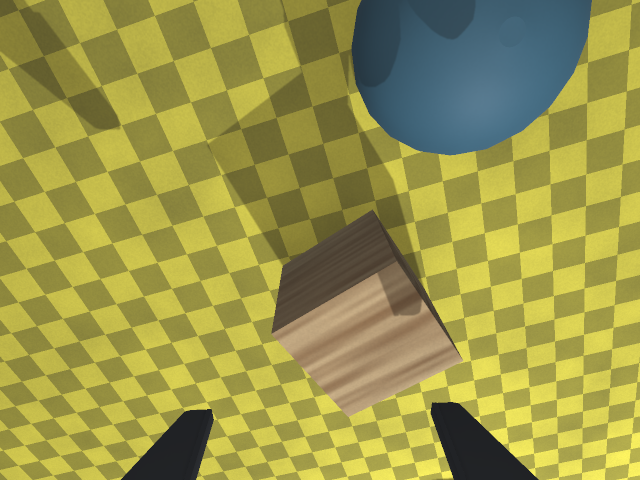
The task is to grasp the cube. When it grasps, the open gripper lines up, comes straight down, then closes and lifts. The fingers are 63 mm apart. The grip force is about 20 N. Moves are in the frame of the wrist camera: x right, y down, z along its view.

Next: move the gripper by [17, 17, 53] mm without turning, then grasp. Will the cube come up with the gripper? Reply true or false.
false

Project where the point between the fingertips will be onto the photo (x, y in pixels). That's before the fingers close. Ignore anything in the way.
[360, 390]
